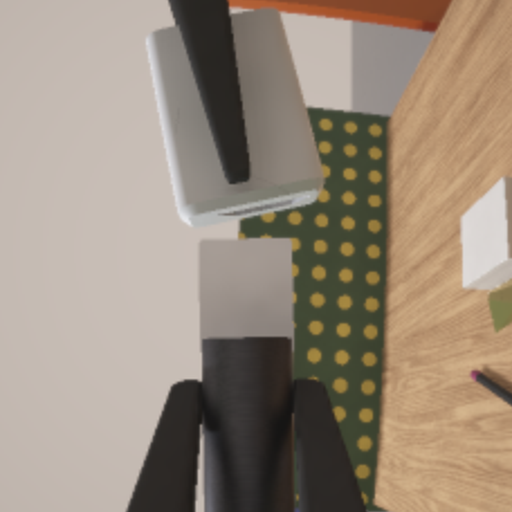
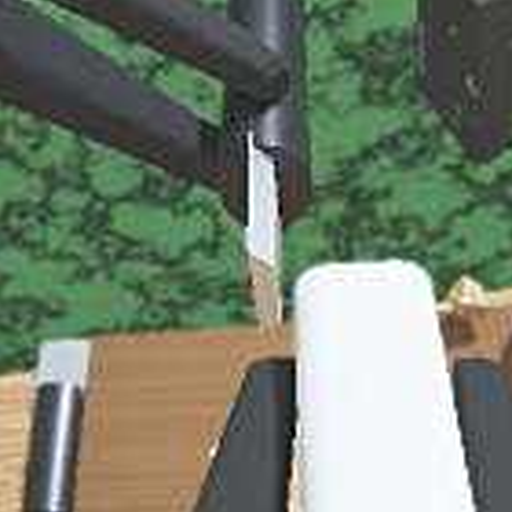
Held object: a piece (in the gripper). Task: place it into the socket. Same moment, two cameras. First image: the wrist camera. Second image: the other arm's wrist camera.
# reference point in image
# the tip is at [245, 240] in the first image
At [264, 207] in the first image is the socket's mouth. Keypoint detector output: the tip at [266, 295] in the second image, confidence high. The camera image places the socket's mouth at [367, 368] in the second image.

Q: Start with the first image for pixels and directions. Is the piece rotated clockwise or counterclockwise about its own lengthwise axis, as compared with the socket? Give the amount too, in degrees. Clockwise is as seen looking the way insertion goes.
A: 1° clockwise
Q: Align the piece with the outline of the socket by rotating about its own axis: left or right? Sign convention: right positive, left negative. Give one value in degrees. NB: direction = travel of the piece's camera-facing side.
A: -1
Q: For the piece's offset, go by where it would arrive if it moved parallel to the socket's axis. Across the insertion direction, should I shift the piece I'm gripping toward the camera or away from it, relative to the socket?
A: I should shift it away from the camera.
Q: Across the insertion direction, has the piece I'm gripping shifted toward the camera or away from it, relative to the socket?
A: It has shifted toward the camera.
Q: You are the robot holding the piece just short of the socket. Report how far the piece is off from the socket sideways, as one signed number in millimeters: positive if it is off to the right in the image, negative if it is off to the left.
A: -6.1 mm
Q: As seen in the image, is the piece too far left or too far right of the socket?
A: Too far left
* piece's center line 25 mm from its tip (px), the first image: [247, 350]
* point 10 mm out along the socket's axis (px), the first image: [273, 245]
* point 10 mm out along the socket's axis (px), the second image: [362, 323]
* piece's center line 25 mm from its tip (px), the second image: [265, 178]
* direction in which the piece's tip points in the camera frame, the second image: [0.09, 0.68, -0.73]
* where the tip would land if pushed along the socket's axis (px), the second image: [265, 340]
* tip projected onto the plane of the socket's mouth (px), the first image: [236, 198]
